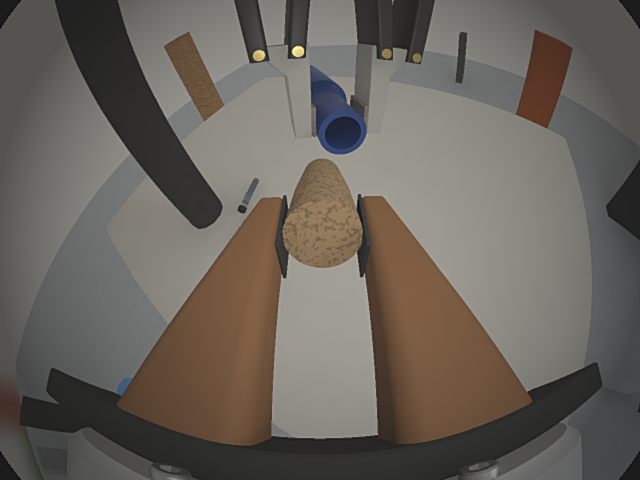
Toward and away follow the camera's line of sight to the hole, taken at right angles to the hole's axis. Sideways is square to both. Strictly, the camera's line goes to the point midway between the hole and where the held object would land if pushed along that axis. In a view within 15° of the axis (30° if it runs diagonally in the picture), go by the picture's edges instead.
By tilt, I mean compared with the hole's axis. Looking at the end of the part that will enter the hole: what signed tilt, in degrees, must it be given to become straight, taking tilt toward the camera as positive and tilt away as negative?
19°
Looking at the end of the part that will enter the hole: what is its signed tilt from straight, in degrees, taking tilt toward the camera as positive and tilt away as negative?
-19°
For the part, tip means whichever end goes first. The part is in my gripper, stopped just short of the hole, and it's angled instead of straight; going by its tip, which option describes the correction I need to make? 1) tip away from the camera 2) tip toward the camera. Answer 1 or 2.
2
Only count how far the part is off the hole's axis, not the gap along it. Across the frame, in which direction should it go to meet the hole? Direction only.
right
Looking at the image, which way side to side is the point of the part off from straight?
Right
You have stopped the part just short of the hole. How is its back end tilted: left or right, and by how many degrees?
Left, 3°
